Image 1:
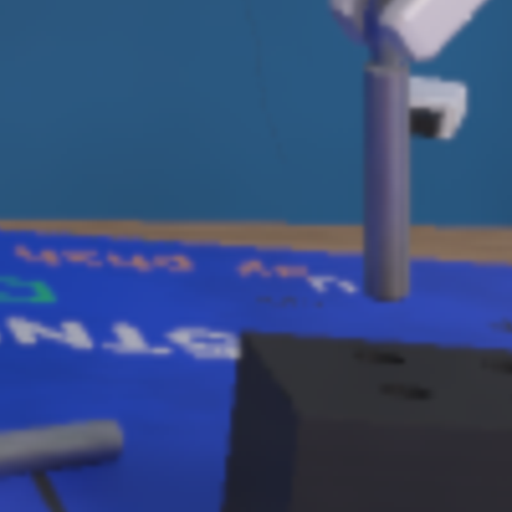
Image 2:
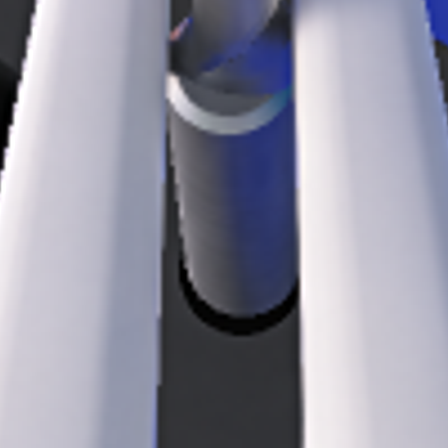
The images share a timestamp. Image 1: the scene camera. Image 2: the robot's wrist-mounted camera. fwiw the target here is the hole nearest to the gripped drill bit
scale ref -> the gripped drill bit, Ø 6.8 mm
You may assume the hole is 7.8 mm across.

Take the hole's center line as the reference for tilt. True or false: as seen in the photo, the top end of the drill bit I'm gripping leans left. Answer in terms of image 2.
True
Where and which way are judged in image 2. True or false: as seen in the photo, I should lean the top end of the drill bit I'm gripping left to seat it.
False
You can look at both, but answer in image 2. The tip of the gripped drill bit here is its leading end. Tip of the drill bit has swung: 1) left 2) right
2
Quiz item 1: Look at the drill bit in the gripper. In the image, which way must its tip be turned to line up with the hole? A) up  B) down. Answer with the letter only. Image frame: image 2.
A
